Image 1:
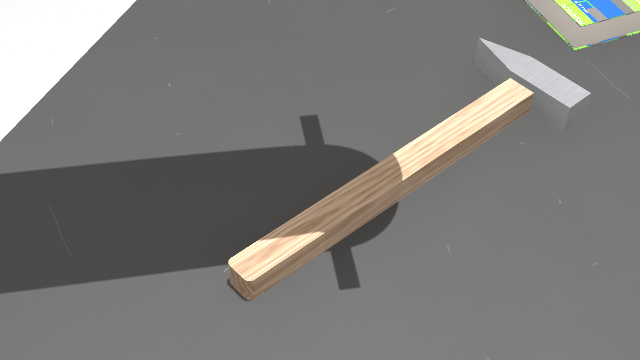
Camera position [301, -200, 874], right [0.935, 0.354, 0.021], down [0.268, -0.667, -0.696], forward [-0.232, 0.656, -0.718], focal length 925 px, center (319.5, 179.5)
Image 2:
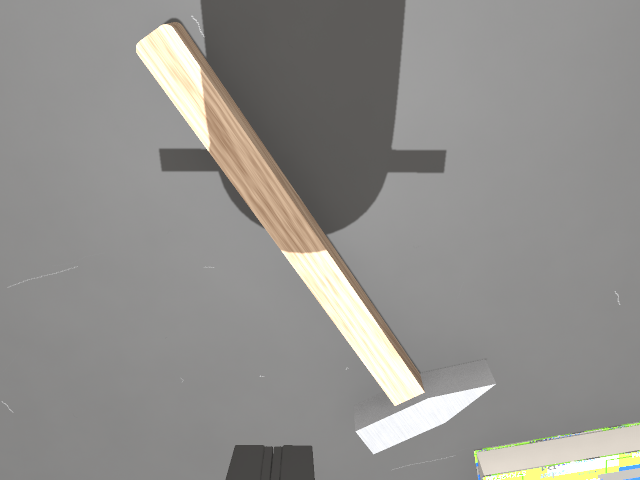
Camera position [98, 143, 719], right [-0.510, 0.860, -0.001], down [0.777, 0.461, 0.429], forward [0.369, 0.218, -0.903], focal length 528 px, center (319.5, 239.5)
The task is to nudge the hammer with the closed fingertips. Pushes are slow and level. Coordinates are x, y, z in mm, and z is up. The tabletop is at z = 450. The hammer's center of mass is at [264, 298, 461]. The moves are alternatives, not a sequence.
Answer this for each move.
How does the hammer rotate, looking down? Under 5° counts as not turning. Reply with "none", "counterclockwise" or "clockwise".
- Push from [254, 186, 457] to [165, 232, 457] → clockwise
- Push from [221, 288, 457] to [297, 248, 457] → counterclockwise
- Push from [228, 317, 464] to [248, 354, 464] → clockwise
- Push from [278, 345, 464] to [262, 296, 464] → none
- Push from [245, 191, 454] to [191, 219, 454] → clockwise
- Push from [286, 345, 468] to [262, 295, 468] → none
